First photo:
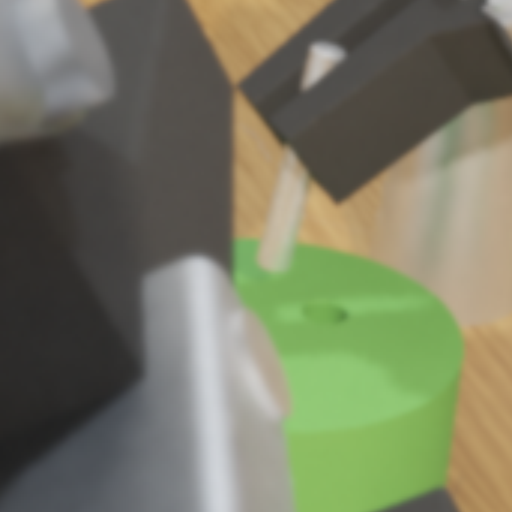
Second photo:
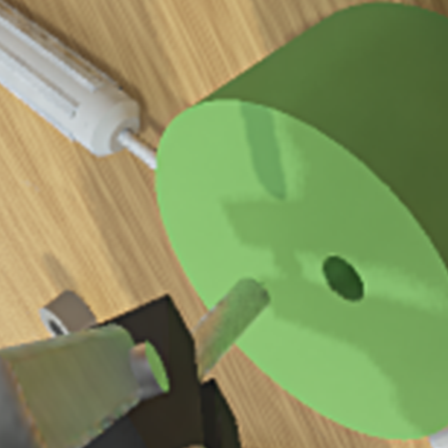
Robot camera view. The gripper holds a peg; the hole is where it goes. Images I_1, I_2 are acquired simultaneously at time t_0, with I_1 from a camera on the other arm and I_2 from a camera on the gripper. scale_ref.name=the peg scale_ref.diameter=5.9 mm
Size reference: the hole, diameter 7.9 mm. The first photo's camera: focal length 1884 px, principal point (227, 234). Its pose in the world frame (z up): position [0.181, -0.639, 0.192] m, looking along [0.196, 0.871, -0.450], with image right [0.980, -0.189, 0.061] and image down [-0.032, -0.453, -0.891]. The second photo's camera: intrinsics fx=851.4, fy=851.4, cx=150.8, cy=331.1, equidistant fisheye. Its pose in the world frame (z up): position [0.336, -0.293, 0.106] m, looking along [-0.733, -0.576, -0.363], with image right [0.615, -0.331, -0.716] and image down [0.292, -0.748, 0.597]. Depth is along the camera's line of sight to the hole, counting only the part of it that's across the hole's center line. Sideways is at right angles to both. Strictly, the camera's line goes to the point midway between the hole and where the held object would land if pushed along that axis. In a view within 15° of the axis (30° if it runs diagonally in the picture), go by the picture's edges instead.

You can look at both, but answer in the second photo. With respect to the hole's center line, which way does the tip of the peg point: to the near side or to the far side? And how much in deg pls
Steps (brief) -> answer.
Tip at (255, 290)
10 mm back along its center line: (218, 331)
If it were straight, that would be at (209, 330)
The difference has a component of 4.6 px to the near side
At about 2.89 px/mm, that's 4.6 / 2.89 = 1.6 mm
Its tail end leans asin(1.6 / 10) = 9° that way, so its tip points to the far side
Answer: Far side, 9°

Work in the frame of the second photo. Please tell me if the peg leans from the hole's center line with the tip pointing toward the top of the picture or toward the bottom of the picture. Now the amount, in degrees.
Up, 5°

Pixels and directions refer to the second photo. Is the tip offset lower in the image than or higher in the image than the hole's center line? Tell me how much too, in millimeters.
Higher, 7.2 mm

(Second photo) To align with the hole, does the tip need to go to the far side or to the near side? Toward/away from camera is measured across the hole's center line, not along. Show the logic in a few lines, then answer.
The second photo: tip at (255, 290), hole at (342, 278)
The first photo: tip at (271, 266), hole at (324, 311)
Let g be the gap along the axis, d the offset away from the second photo's camera, and s the offset downward in the second photo
s ≈ -7.2 mm
In the second photo it looks 10.7 mm out along the axis: 0.84 g + 0.55 d + 0.02 s = 10.7
In the first photo it looks 6.6 mm out along the axis: 0.88 g - 0.41 d - 0.25 s = 6.6
Solving: g = 8.6 mm, d = 6.7 mm
Answer: Near side

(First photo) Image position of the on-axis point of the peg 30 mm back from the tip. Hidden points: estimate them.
(315, 101)

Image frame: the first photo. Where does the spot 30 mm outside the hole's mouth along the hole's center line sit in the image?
(339, 151)

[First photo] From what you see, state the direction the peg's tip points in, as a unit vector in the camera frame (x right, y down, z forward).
[-0.23, 0.90, 0.37]

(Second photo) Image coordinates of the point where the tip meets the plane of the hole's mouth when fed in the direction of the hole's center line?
(292, 258)

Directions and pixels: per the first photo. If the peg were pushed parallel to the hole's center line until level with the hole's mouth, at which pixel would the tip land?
(268, 311)

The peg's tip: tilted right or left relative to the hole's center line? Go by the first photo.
Left

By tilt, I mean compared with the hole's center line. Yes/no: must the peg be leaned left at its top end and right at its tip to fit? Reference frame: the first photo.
yes

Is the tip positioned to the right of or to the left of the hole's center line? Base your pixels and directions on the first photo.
Left

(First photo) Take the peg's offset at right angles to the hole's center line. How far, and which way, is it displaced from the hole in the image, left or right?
9.6 mm left
